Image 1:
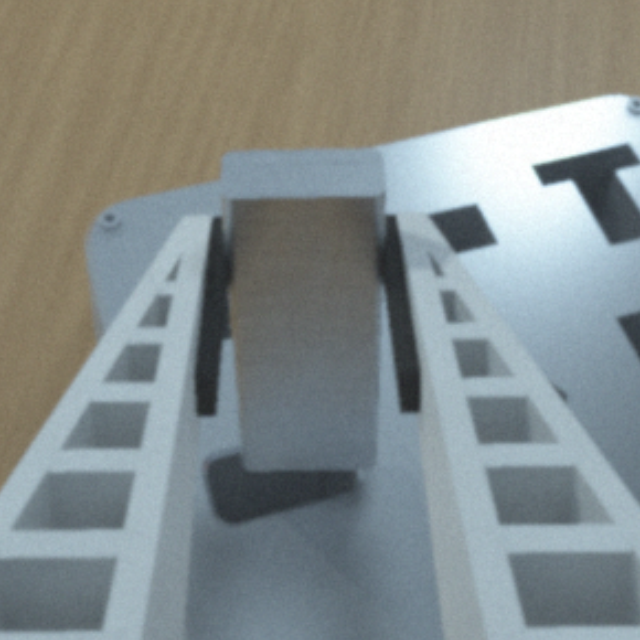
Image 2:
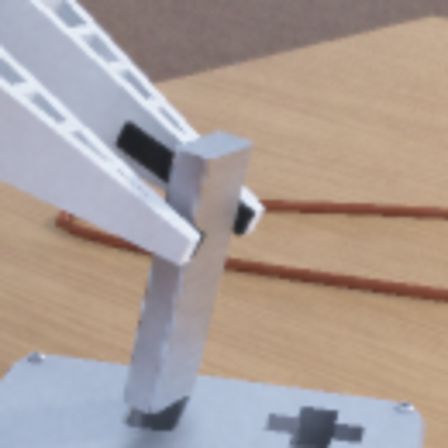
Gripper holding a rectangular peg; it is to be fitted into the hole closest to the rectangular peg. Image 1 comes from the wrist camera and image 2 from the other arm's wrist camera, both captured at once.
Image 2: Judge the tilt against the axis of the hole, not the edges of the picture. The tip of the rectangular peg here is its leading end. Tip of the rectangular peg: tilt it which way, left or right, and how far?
8.4° to the right
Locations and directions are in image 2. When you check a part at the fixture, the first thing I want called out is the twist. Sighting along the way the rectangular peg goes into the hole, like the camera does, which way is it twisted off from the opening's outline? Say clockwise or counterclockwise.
clockwise
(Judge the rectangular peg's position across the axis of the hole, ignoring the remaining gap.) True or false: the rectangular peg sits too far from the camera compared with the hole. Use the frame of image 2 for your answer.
False
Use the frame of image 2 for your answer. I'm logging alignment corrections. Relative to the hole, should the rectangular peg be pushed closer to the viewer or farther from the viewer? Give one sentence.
It should be pushed farther from the viewer.
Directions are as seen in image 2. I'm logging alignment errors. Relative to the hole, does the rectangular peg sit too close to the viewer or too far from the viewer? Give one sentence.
It sits too close to the viewer.
